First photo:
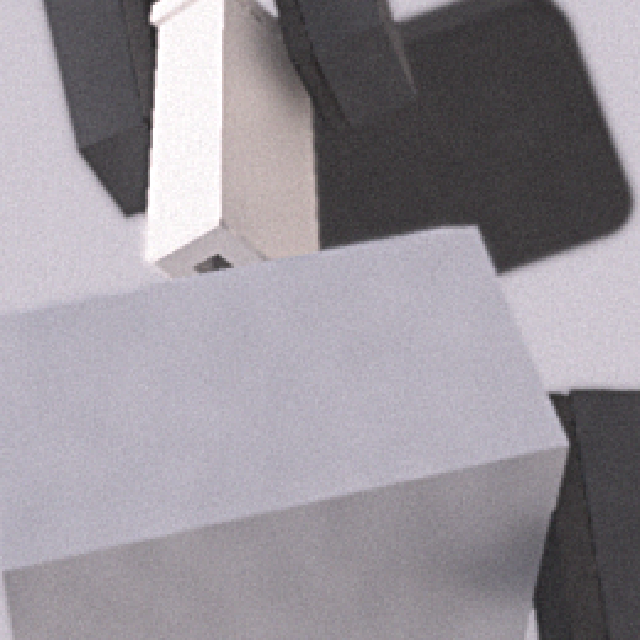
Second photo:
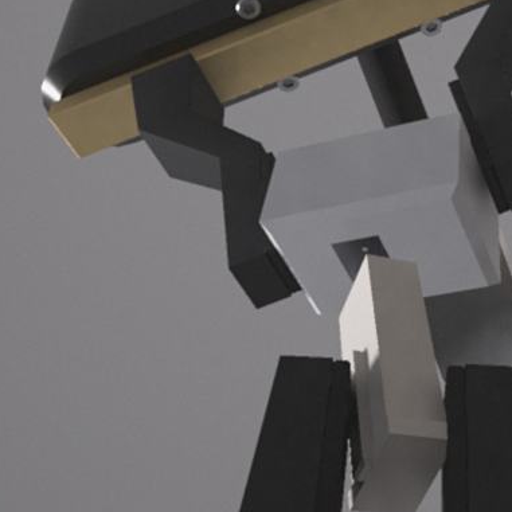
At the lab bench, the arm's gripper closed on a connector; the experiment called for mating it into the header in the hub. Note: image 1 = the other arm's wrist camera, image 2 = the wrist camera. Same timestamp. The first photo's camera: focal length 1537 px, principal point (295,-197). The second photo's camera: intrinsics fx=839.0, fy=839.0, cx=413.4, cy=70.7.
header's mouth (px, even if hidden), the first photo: (195,362)
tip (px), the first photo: (234,284)
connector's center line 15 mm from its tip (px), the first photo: (234,128)
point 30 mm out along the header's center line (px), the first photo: (121,31)
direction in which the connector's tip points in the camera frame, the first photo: [0.03, 0.55, -0.83]
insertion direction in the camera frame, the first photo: [0.24, 0.57, -0.79]
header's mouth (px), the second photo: (368,266)
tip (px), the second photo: (377,288)
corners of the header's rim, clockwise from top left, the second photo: (330,244), (378,235), (405,288), (360,296)
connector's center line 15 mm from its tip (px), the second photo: (389,385)
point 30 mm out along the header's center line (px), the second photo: (343,470)
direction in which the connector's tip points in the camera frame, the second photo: [-0.13, -0.51, 0.85]
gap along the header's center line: 10 mm
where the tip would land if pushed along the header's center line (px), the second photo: (383,231)
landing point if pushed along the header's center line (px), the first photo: (266,408)
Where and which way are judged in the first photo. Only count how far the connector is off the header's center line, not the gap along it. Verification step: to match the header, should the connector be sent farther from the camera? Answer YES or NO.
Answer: NO
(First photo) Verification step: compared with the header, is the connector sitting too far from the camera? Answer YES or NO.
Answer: YES
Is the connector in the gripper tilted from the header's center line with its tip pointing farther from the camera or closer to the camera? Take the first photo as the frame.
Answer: closer
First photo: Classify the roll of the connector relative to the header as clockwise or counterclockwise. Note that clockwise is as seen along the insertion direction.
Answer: clockwise
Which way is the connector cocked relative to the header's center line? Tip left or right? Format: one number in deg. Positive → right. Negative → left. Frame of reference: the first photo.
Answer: -11.9
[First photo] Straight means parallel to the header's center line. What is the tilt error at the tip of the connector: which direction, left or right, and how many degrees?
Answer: Left, 11.9°
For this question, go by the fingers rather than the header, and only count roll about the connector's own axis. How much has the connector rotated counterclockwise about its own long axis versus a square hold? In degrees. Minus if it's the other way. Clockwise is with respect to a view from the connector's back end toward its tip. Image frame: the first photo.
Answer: -17.7
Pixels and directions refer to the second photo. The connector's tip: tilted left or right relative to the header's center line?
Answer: left
